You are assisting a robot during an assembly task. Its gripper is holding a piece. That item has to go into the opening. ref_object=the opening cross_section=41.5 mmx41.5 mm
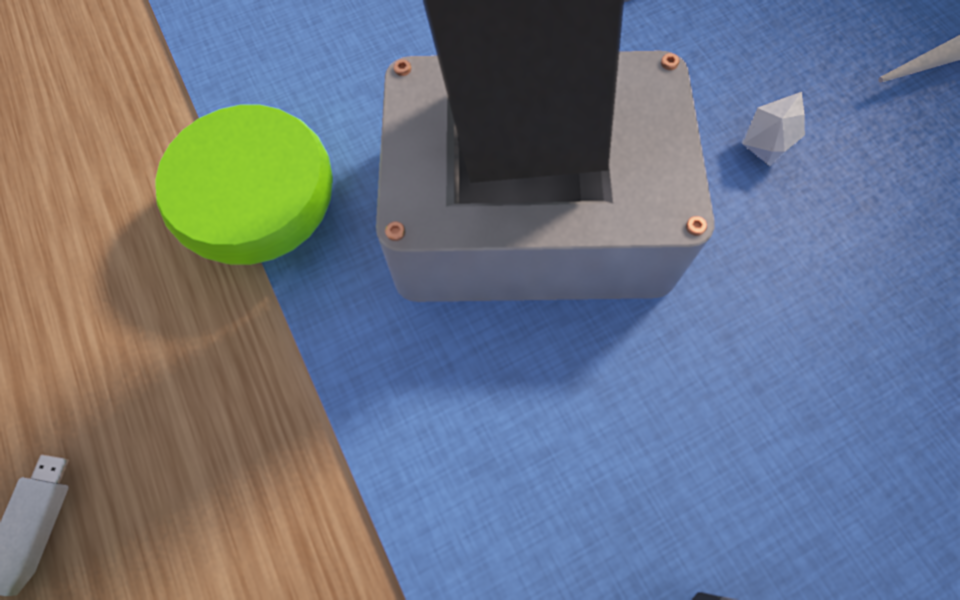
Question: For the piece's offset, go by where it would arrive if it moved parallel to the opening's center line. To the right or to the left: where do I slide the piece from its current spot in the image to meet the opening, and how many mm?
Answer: To the left, 2 mm

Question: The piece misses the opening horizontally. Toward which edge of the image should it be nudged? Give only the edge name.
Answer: left

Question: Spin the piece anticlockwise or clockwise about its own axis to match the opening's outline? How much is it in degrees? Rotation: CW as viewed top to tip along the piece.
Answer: 0 degrees

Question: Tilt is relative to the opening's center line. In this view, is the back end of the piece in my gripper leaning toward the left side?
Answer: Yes

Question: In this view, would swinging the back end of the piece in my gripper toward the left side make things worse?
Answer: Yes

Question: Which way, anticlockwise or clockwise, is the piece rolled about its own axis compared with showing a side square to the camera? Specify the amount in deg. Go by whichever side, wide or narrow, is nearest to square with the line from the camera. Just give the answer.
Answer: 1 degree clockwise

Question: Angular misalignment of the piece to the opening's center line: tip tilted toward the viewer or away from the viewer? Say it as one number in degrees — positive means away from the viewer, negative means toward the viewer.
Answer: -1

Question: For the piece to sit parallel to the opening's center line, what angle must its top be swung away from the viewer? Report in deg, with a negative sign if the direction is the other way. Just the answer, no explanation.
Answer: -1

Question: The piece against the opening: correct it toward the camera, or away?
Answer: toward the camera

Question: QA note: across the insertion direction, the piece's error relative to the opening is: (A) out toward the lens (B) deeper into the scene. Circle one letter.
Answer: B

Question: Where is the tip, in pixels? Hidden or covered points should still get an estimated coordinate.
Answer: (535, 123)

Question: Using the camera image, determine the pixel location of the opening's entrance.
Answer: (526, 135)

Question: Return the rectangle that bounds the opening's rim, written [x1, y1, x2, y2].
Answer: [453, 76, 605, 200]

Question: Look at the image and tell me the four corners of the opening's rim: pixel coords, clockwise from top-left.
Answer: (453, 79), (593, 76), (605, 197), (453, 200)

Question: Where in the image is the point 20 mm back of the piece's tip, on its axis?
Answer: (531, 70)

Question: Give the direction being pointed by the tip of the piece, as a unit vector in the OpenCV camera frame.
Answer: [0.15, 0.40, 0.91]

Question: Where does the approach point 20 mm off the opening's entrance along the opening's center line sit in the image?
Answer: (530, 87)

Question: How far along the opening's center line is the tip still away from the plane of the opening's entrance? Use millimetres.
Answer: 4 mm

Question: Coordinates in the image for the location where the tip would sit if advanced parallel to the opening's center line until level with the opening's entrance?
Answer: (534, 132)

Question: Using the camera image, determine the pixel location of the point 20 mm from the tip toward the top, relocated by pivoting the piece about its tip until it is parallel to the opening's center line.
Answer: (541, 72)
